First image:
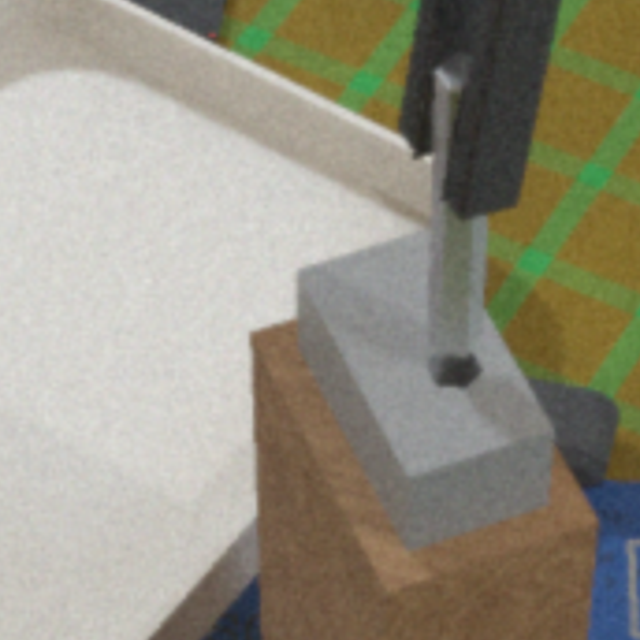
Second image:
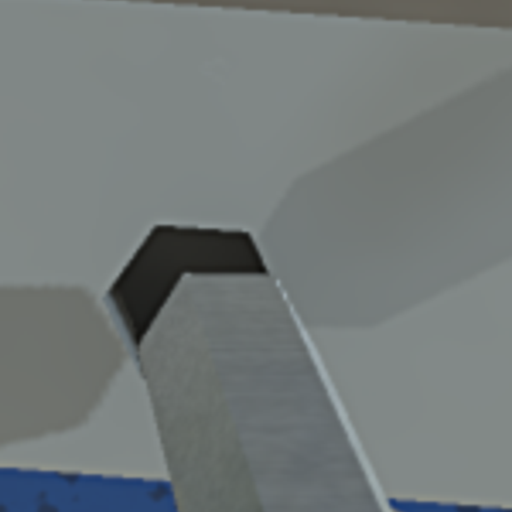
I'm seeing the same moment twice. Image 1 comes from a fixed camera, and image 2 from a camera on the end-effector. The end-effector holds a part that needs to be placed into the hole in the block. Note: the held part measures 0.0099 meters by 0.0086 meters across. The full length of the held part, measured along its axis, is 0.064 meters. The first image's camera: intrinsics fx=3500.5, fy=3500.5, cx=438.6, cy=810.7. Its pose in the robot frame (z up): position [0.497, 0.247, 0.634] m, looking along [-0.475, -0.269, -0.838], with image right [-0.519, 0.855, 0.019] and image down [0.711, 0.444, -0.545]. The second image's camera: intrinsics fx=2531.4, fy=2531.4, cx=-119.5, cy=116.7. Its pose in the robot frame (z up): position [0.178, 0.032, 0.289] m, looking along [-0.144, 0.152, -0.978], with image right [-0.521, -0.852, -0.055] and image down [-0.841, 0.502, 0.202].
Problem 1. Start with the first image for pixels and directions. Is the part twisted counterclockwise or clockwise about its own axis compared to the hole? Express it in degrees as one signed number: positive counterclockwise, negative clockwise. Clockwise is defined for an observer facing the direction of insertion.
4
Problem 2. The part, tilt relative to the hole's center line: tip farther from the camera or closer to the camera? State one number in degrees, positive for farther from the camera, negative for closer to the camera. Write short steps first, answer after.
If it were straight, the part would be seen about 41° from end-on
It's seen about 43° from end-on
Its back end leans 43 - 41 = 2° farther from the camera, so its tip points closer to the camera
Answer: -2
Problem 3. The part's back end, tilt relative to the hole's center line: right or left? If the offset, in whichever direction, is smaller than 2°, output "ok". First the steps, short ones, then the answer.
Tip at (454, 340)
50 mm back along its center line: (462, 135)
If it were straight, that would be at (461, 144)
The difference has a component of 1.3 px right
At about 5.96 px/mm, that's 1.3 / 5.96 = 0.2 mm
Its back end leans asin(0.2 / 50) = 0° that way
Answer: ok
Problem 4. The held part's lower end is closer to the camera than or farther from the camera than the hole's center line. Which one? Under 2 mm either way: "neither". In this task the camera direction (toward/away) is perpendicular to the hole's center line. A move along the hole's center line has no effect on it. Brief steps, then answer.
The first image: tip at (454, 340), hole at (453, 367)
The second image: tip at (225, 344), hole at (195, 305)
Let g be the gap along the axis, d the offset away from the first image's camera, and s the offset to the right in the first image
s ≈ -0.1 mm
In the first image it looks 4.8 mm out along the axis: 0.65 g + 0.76 d = 4.8
In the second image it looks 1.1 mm across the axis (right is positive): 0.73 d - 0.69 s = 1.1
Solving: g = 5.7 mm, d = 1.4 mm
Answer: neither
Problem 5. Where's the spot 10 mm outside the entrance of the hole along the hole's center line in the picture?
(455, 331)
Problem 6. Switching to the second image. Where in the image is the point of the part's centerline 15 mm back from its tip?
(259, 439)
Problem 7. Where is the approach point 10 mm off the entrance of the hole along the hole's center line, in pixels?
(207, 356)
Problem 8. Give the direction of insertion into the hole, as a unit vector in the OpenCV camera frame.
[0.06, -0.20, 0.98]
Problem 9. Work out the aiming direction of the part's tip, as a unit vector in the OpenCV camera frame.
[0.02, -0.23, 0.97]
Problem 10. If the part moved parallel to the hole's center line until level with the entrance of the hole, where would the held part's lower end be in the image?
(217, 316)
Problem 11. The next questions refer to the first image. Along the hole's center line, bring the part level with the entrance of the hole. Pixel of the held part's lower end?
(453, 361)
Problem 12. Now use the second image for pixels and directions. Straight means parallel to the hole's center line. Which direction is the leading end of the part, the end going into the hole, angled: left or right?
left
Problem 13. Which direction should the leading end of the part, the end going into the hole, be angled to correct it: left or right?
right
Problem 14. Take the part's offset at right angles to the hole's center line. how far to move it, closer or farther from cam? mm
closer, 0.9 mm
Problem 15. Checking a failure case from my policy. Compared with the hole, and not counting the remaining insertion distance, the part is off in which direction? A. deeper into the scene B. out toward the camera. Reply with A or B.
A
